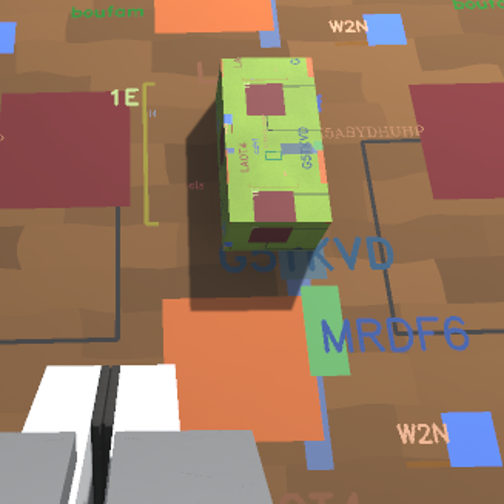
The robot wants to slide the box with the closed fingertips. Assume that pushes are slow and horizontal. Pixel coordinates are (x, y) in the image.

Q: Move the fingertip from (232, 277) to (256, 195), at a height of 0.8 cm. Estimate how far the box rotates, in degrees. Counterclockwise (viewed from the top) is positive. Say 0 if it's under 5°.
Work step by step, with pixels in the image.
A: In the image, it goes mostly up.
The center of mass is at (267, 153). Projected to the push's height, it's at (264, 163).
The push's line passes through the center of mass.
Pushing up, through the center of mass, slides it with almost no turn.
Answer: 0
